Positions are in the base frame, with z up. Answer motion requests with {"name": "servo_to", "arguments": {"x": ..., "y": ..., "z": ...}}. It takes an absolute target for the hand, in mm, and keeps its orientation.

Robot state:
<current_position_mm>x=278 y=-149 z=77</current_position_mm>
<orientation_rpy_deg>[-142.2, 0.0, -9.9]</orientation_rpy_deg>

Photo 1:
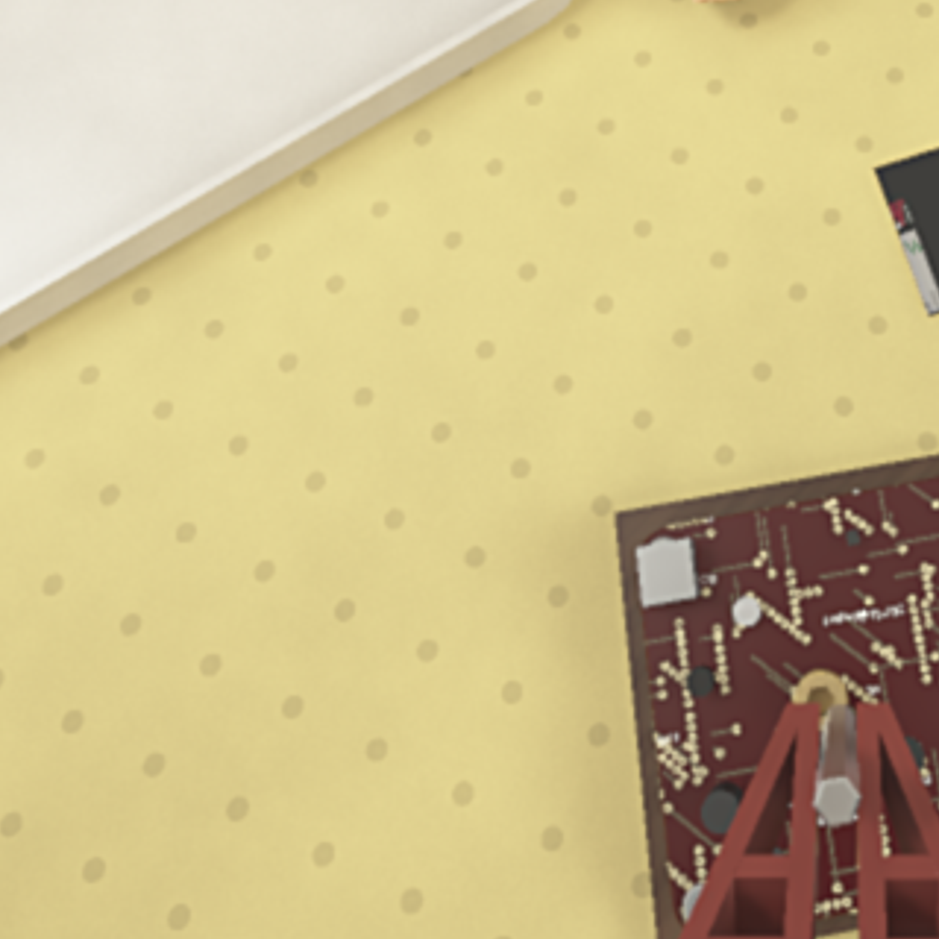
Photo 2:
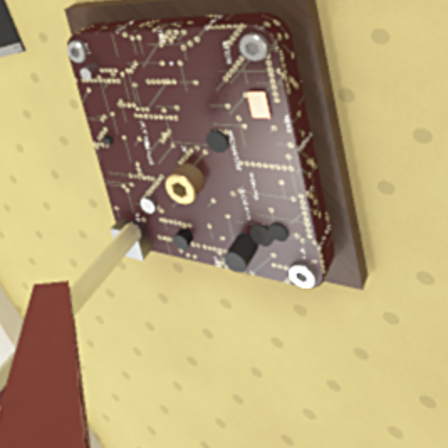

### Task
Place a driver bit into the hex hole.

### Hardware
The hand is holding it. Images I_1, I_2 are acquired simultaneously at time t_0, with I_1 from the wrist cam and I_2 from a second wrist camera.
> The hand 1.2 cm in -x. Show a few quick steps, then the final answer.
Now at x=278 y=-149 z=77
Move by x=-12 y=0 z=0
x: 278 - 12 = 266
y: -149 + 0 = -149
z: 77 + 0 = 77
Answer: {"name": "servo_to", "arguments": {"x": 266, "y": -149, "z": 77}}
